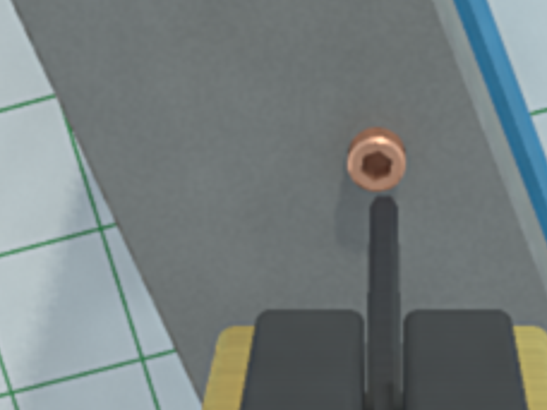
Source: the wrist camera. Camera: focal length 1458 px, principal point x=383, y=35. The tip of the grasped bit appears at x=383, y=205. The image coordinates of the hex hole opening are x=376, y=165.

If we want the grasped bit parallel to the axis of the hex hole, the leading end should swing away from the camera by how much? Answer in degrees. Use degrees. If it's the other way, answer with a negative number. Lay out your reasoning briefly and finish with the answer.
If it were straight, the grasped bit would be seen about 22° from end-on
It's seen about 22° from end-on
Its rear end leans 22 - 22 = 0°
Final answer: 0

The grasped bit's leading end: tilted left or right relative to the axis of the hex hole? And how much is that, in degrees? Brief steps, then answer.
Leading end at x=383, y=205
30 mm back along its center line: x=383, y=326
If it were straight, that would be at x=383, y=326
The difference has a component of 0.0 px left
At about 10.54 px/mm, that's 0.0 / 10.54 = 0.0 mm
Its rear end leans asin(0.0 / 30) = 0° that way
Final answer: 0°

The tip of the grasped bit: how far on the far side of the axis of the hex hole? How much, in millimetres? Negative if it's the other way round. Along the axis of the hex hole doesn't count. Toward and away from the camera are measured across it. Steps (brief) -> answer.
Leading end at x=383, y=205, hex hole at x=376, y=165
Gap along the axis ≈ 5.5 mm
Pushed straight in, it lands at x=383, y=187
Its miss has a component of 21.7 px away from the camera
Scale that way ≈ 7.93 px/mm
Offset = 21.7 / 7.93 = 2.7 mm
Final answer: 2.7

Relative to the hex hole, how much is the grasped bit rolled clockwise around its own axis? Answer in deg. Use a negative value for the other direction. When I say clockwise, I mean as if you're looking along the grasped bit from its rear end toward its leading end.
21
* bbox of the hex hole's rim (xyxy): [361, 150, 392, 180]
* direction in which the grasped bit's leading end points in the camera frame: [0.00, -0.27, 0.96]
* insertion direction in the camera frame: [0.00, -0.27, 0.96]
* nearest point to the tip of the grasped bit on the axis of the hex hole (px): x=376, y=183
